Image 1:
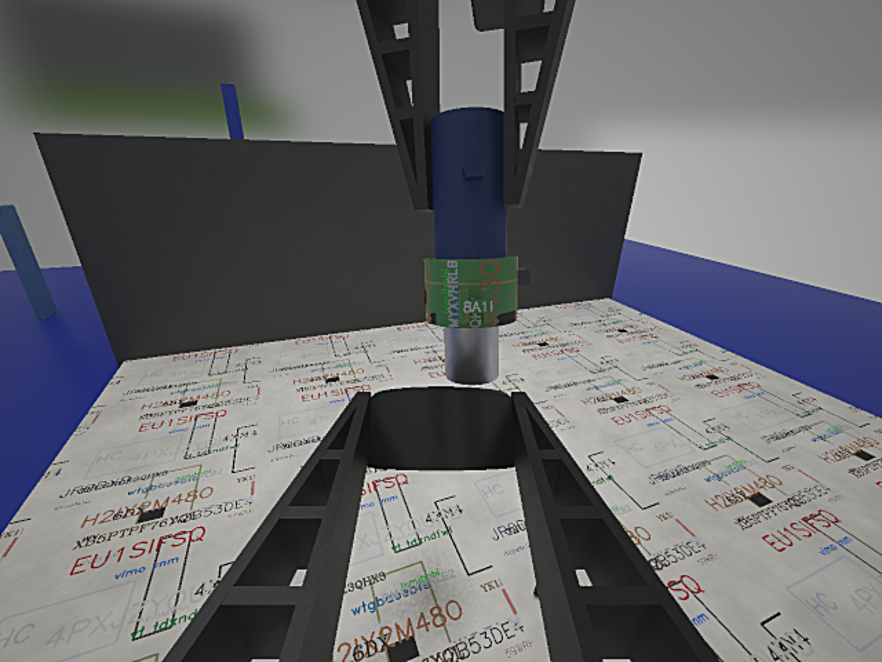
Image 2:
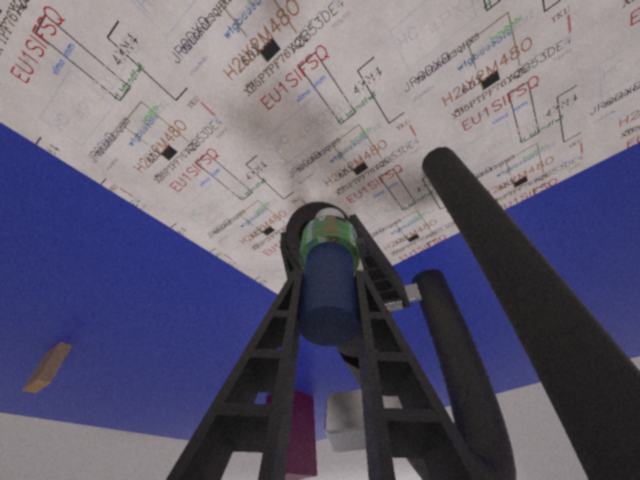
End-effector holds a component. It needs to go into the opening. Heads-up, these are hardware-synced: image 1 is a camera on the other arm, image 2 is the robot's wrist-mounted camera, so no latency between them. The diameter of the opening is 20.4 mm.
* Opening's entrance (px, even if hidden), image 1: [432, 396]
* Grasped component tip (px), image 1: [471, 376]
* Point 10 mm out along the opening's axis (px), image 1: [432, 367]
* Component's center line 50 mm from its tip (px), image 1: [470, 232]
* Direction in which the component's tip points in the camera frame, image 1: [0.03, 0.97, 0.22]
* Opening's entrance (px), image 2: [313, 234]
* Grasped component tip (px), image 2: [329, 220]
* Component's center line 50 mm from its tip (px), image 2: [329, 271]
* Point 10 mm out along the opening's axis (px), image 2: [310, 235]
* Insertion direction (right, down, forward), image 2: [0.14, -0.09, 0.99]
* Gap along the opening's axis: 7.9 mm
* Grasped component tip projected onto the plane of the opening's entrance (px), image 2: [331, 220]
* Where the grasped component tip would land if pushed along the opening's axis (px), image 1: [472, 398]

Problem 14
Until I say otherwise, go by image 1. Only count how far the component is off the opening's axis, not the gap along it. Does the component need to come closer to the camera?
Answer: Yes.

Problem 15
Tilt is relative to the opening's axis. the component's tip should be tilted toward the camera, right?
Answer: yes

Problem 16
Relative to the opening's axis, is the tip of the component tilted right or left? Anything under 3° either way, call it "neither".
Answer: neither

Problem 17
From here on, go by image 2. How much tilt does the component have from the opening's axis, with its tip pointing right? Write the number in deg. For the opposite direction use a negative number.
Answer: -5.3

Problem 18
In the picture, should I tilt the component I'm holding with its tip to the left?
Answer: No

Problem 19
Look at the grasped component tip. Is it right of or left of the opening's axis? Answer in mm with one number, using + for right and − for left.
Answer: 12.0

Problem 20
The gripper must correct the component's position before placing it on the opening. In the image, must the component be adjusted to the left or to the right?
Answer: To the left
